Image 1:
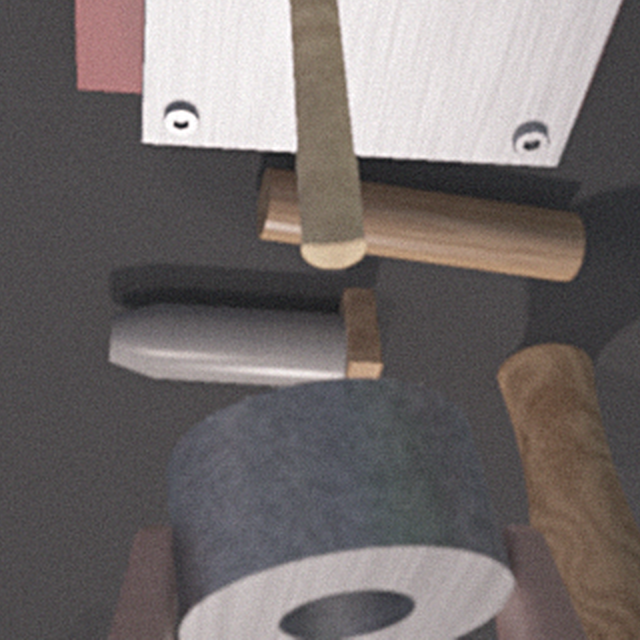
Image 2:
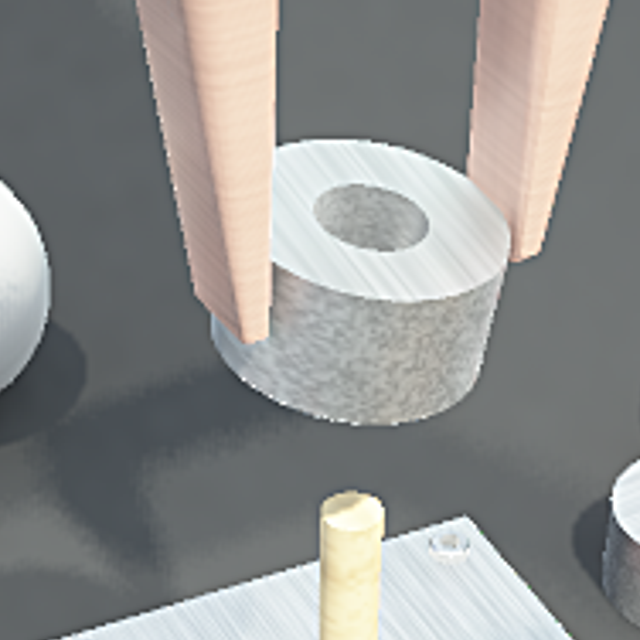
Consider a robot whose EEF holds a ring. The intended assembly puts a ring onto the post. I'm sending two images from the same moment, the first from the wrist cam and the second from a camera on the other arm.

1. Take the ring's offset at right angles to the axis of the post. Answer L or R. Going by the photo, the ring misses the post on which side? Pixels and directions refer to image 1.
L
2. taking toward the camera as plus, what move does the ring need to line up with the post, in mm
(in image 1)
+1.5 mm
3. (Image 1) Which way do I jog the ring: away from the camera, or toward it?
toward
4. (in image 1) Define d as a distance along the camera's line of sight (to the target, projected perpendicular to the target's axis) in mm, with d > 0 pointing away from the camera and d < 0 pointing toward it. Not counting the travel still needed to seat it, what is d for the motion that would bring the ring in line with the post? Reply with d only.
-1.5
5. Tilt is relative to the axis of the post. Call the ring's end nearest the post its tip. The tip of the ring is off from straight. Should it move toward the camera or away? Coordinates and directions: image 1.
away
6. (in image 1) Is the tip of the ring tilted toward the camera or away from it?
toward
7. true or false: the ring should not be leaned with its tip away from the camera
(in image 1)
false
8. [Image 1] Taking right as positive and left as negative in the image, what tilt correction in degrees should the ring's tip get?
7°
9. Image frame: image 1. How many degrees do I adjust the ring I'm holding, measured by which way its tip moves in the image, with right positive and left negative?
7°
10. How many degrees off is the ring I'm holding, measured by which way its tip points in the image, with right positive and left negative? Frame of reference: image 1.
-7°
